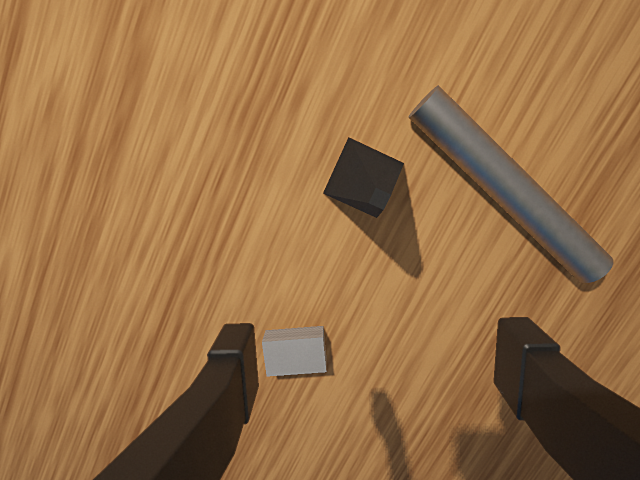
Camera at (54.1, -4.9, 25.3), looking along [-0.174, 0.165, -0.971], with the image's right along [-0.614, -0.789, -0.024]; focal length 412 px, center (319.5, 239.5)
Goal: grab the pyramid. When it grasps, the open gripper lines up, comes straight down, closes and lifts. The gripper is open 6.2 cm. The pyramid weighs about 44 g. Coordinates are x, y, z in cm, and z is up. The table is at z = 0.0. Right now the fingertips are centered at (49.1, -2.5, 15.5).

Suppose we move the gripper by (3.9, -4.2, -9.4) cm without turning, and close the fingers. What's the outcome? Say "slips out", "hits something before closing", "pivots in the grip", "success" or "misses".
misses

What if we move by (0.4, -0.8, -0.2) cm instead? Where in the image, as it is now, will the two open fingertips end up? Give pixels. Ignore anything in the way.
(271, 325) and (510, 320)

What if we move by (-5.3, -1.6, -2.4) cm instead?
(407, 408) and (595, 405)

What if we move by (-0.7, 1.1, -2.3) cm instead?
(257, 354) and (450, 351)

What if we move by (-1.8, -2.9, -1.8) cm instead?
(380, 316) and (589, 311)
